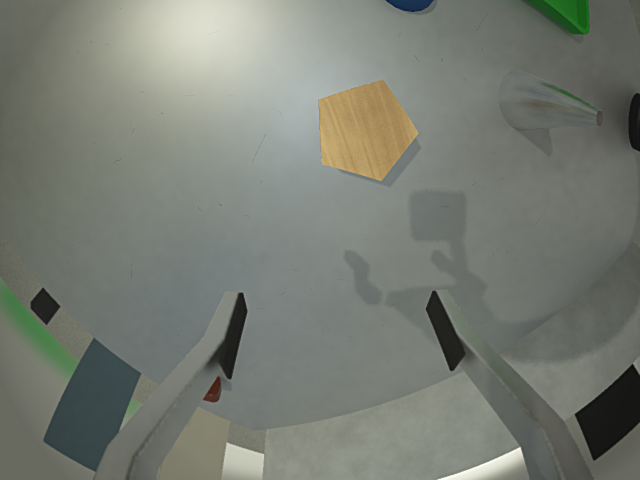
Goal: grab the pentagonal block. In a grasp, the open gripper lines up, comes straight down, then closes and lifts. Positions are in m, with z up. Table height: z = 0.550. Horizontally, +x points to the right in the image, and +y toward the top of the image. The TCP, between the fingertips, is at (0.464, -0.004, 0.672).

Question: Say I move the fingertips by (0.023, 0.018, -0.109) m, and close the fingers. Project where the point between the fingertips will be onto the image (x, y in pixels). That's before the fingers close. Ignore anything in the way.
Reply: (360, 173)

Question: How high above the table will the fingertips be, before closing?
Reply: 0.013 m

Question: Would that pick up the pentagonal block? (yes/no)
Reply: no

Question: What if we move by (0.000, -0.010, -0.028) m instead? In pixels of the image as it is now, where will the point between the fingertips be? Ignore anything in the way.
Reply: (334, 276)

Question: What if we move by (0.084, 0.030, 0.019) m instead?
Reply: (564, 259)
